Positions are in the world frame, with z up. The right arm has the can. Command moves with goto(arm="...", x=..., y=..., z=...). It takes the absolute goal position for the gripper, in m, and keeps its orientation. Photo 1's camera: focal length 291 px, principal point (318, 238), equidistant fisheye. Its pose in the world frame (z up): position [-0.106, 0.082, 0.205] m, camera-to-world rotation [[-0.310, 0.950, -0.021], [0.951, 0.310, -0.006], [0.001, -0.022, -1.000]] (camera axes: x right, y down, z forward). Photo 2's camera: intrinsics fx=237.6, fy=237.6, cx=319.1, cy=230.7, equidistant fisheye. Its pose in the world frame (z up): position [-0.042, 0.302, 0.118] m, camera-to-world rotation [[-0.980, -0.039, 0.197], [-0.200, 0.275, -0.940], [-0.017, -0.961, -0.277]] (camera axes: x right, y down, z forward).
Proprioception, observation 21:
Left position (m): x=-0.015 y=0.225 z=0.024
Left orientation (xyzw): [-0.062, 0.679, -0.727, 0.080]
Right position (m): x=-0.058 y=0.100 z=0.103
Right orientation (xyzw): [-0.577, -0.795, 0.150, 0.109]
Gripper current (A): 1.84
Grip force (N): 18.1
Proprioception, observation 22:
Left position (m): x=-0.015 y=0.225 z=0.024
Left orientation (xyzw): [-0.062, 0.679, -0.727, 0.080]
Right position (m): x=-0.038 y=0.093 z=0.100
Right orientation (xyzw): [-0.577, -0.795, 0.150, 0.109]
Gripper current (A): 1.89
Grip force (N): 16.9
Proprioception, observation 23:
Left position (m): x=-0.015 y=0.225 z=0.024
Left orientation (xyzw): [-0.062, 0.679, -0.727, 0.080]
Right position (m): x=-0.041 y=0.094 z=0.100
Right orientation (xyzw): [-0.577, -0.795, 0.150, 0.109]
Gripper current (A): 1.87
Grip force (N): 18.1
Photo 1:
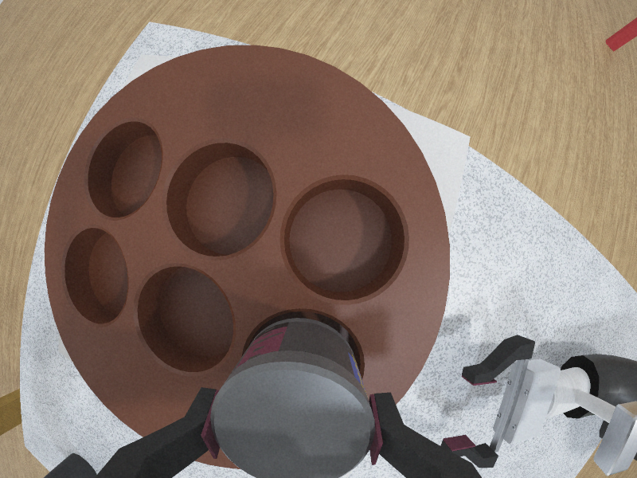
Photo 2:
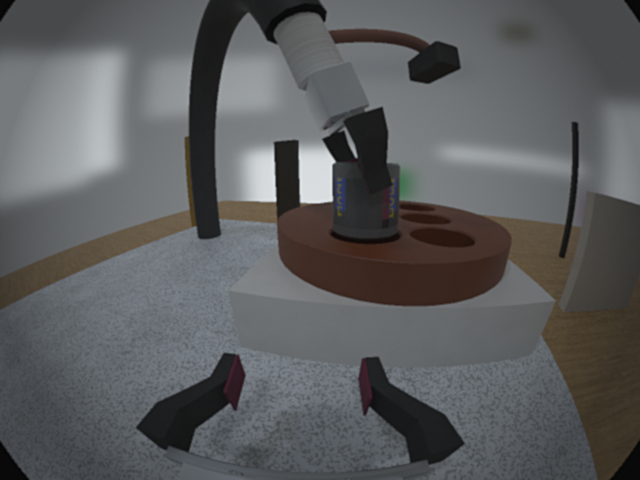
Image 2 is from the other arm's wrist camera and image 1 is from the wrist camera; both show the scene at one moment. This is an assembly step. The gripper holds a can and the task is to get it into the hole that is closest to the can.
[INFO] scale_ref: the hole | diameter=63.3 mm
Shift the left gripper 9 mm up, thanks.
goto(arm="left", x=-0.015, y=0.225, z=0.033)
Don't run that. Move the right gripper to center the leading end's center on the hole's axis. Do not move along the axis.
goto(arm="right", x=-0.041, y=0.095, z=0.100)
